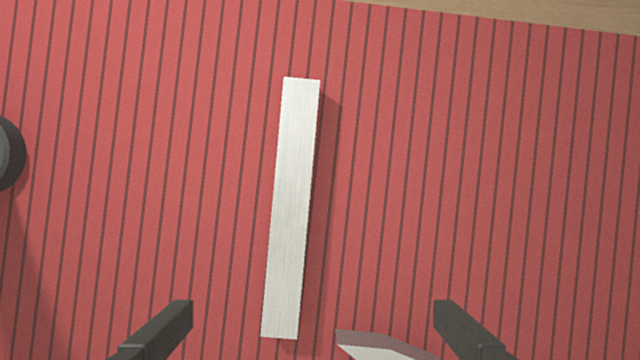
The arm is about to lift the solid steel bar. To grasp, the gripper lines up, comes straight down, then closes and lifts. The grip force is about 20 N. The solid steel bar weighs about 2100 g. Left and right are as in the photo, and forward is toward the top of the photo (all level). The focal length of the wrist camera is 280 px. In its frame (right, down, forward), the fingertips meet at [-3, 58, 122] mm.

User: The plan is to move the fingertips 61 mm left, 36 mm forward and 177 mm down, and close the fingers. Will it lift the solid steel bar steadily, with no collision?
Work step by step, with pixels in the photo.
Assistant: Open fingertips: [207, 202] and [305, 203]
Their height above the table: 10 mm
Way in: a finger hits the solid steel bar at [306, 210].
Answer: No.

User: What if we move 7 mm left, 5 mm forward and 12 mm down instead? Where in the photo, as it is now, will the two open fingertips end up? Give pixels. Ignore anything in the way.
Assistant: [191, 291] and [408, 291]

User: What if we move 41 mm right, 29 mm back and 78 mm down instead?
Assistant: [299, 303] and [444, 303]

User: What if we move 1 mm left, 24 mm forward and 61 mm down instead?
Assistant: [233, 233] and [392, 234]
